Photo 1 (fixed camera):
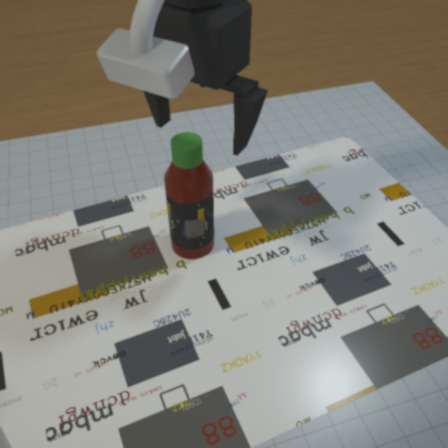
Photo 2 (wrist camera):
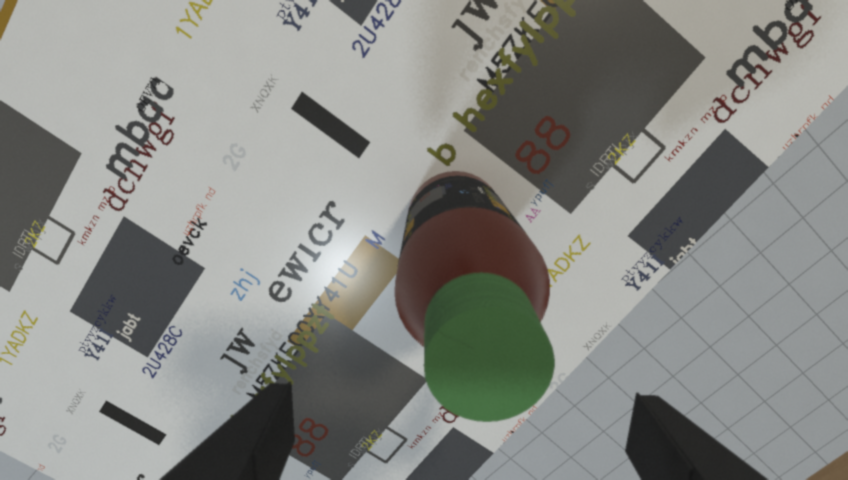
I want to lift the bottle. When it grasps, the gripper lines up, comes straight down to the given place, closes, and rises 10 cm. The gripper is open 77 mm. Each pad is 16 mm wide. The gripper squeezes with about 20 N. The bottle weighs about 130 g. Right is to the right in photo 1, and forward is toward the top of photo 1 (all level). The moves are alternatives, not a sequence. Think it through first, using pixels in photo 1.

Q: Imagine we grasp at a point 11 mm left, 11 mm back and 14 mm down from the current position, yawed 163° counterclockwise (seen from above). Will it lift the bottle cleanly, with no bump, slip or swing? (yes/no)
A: Open fingertips: (163, 138) and (216, 177)
Their height above the table: 115 mm
Way in: clear.
The fingers overlap it by 17 mm from their tips.
Width at the pads: 27 mm
Once gripped, the pads press on it head-on.
Weight: about 130 g
Center of mass: (190, 204), 1 mm horizontally from the middle of where it's gripped
The pads can hold that.
Answer: yes

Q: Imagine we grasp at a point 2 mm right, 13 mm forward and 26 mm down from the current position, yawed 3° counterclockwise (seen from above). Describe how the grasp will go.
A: Open fingertips: (170, 140) and (239, 163)
Their height above the table: 103 mm
Way in: clear.
Between the pads: nothing. They close 2 mm to the side of it.
Answer: The fingers miss it, and close on air.

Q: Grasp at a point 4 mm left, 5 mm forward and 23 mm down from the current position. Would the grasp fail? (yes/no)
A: Open fingertips: (164, 142) and (232, 168)
Their height above the table: 106 mm
Way in: clear.
The fingers overlap it by 25 mm from their tips.
They meet a corner or a slope.
That's too steep for friction to hold.
Answer: yes

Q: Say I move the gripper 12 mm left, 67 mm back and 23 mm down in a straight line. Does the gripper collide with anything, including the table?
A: Path of the gripper's tip: (200, 137) to (183, 206)
Height above the table: 129 mm to 106 mm
Nothing is in the way.
Answer: No

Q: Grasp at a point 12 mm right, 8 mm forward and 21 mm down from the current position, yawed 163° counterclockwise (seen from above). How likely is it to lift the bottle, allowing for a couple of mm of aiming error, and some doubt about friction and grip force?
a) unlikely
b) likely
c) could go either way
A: Open fingertips: (188, 133) and (241, 169)
Their height above the table: 108 mm
Way in: clear.
Between the pads: nothing. They close 8 mm to the side of it.
Answer: a

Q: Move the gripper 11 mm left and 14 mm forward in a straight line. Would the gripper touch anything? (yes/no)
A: Path of the gripper's tip: (200, 137) to (188, 128)
Height above the table: 129 mm to 129 mm
Nothing is in the way.
Answer: no
